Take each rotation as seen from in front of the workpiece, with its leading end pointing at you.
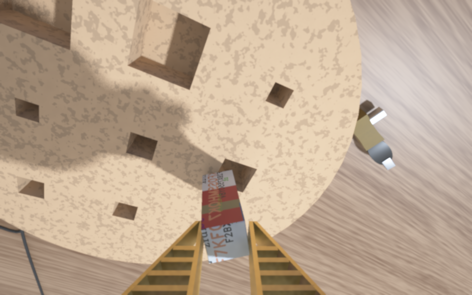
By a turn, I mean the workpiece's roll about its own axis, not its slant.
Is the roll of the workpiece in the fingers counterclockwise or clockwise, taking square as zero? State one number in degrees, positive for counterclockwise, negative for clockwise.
-9.8

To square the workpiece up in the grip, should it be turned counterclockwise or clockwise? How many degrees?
9.8° counterclockwise
